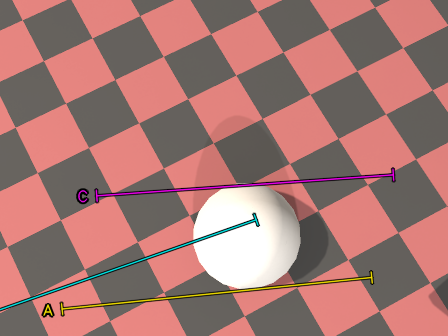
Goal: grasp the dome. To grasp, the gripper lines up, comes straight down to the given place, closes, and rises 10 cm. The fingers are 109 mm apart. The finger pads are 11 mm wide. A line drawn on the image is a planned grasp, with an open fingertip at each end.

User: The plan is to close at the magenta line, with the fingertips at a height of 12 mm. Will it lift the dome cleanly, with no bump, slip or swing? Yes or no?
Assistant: No
